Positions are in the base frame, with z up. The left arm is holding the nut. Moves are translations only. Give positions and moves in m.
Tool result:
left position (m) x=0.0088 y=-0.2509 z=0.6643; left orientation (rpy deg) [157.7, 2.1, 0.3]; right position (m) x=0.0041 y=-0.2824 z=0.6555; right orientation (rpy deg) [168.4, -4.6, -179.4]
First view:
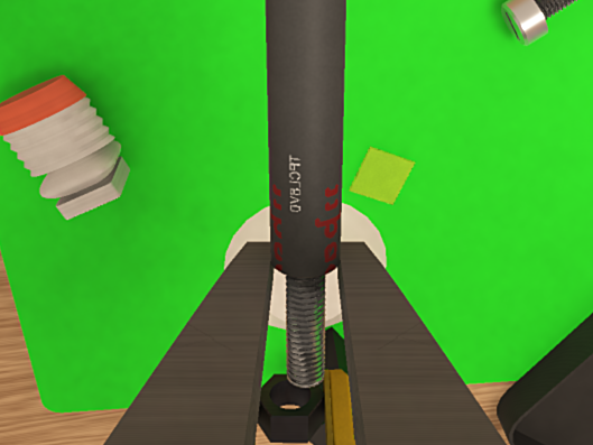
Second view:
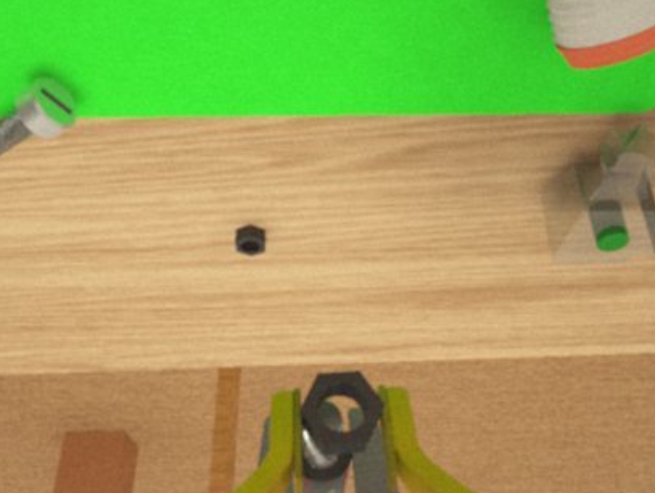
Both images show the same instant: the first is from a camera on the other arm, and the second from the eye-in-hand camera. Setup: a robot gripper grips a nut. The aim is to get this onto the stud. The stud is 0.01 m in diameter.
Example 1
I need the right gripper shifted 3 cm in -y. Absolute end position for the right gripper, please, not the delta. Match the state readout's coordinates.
x=0.0041 y=-0.3124 z=0.6555
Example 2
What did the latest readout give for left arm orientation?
[157.7, 2.1, 0.3]
